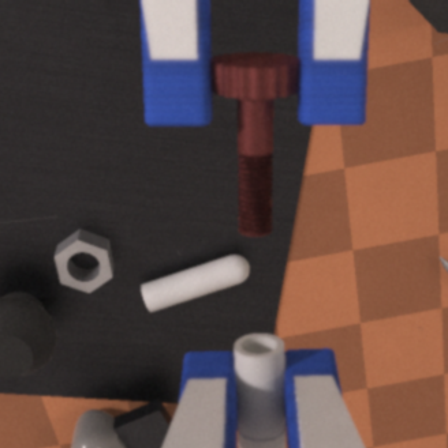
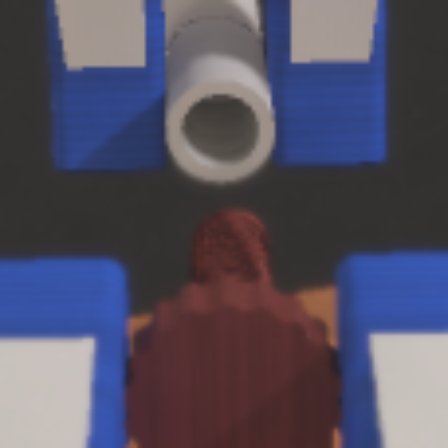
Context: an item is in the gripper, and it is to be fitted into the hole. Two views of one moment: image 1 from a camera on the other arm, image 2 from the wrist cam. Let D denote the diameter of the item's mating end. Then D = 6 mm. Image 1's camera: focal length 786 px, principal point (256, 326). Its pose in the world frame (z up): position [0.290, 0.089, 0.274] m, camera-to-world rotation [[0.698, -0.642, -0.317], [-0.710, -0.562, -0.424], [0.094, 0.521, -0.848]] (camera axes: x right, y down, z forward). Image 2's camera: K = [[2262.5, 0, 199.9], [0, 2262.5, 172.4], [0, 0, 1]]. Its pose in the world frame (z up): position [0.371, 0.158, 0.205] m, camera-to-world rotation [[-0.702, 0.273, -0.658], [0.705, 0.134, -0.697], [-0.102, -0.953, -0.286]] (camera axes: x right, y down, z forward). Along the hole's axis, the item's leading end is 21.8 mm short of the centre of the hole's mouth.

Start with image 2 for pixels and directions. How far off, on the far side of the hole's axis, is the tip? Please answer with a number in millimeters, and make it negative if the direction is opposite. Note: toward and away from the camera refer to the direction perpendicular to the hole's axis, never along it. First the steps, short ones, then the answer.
Image 2: tip at (230, 244), hole at (220, 131)
Image 1: tip at (255, 231), hole at (259, 345)
Let g be the gap along the axis, d the offset away from image 2's camera, and s the offset to the right in image 2
s ≈ 0.0 mm
In image 2 it looks 8.6 mm out along the axis: 0.34 g + 0.94 d = 8.6
In image 1 it looks 19.7 mm out along the axis: 0.88 g + 0.48 d - 0.03 s = 19.7
Solving: g = 21.7 mm, d = 1.3 mm
Final answer: 1.3

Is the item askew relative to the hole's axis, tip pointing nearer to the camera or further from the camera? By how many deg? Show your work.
If it were straight, the item would be seen about 23° from end-on
It's seen about 21° from end-on
Its back end leans 23 - 21 = 2° nearer to the camera, so its tip points further from the camera
Final answer: 2° further

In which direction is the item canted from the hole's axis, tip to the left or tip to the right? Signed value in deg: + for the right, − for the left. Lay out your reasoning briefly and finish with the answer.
Tip at (230, 244)
20 mm back along its center line: (232, 353)
If it were straight, that would be at (240, 359)
The difference has a component of 7.5 px to the left
At about 14.8 px/mm, that's 7.5 / 14.8 = 0.5 mm
Its back end leans asin(0.5 / 20) = 1° that way, so its tip points to the right
Final answer: 1

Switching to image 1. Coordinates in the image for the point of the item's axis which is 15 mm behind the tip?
(255, 145)

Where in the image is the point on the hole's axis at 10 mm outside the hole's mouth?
(257, 295)

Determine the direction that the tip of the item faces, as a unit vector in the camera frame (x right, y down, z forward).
[0.00, 0.88, 0.48]

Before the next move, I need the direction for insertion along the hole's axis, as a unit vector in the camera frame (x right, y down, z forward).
[0.03, 0.89, 0.46]

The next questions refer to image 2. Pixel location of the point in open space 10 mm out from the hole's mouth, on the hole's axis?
(224, 173)

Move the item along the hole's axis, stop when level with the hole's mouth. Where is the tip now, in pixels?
(221, 144)

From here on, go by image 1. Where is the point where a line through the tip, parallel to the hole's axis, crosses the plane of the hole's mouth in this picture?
(258, 341)
